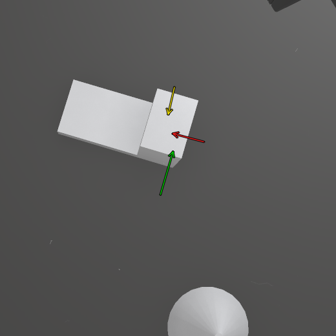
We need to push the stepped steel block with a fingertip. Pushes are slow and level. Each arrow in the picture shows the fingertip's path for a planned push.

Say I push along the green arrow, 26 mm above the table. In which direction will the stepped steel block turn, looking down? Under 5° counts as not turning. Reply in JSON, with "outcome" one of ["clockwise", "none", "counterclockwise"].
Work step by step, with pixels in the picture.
The push goes from [160, 194] to [173, 151].
In the picture, it goes mostly up.
The center of mass is at [146, 126].
The push's line passes right of the center of mass.
Pushing up, right of the center of mass, turns it counterclockwise.
Answer: {"outcome": "counterclockwise"}
